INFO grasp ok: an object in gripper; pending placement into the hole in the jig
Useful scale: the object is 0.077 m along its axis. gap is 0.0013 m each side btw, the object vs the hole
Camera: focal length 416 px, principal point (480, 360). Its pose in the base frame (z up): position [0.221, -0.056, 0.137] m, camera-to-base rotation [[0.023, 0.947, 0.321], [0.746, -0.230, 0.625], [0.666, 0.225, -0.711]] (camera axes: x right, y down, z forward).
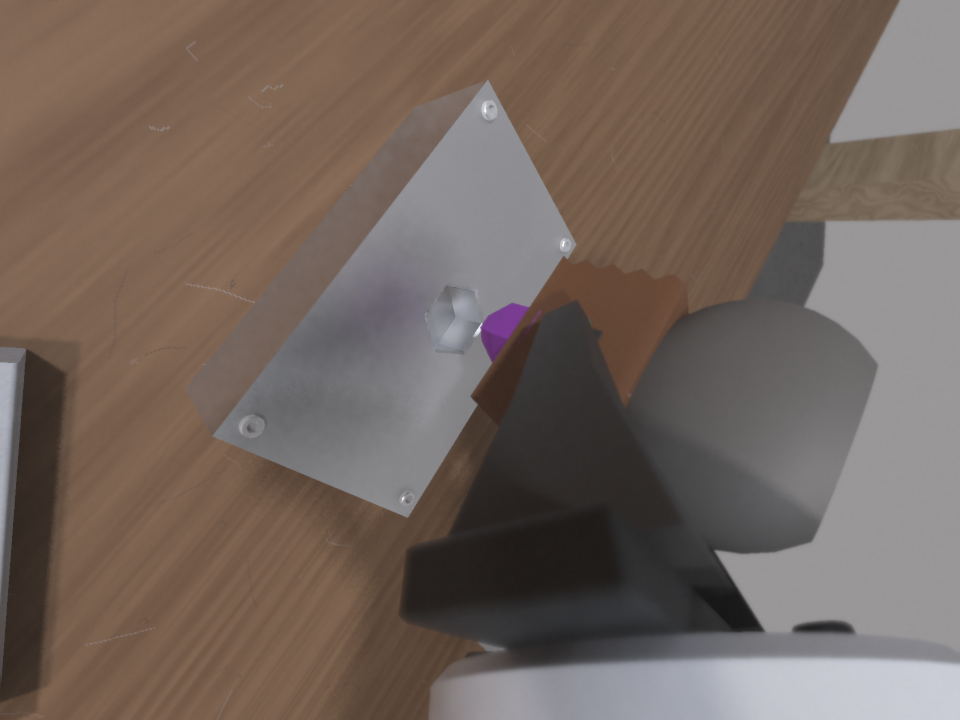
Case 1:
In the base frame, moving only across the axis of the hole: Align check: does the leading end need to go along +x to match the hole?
Yes

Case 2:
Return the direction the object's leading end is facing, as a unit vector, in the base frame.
[-0.10, -0.09, -0.99]

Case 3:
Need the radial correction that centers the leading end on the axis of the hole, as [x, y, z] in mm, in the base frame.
[0.9, 2.8, 0.0]

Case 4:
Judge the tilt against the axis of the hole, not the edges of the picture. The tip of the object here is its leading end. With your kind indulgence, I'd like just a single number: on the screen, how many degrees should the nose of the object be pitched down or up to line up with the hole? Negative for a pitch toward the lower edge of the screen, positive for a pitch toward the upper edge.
-3°

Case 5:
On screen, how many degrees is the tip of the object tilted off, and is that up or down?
3°, up

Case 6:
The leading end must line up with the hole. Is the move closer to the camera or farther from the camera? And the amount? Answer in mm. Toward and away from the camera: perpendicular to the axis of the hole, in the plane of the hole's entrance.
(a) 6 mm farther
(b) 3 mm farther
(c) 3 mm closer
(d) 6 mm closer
b

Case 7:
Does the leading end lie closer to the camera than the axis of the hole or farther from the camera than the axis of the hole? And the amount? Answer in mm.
Closer, 3 mm

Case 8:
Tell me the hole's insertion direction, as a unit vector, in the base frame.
[0.00, 0.00, -1.00]

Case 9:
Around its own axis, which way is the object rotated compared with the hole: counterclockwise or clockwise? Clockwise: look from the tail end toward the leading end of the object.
Clockwise

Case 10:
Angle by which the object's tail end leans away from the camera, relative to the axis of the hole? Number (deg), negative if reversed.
7

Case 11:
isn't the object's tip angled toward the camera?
yes
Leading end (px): (489, 328)
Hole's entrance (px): (456, 320)
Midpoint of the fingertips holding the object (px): (591, 354)
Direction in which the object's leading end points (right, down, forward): [-0.73, -0.30, 0.61]
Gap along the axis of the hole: 18 mm
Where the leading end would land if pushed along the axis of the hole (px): (449, 318)
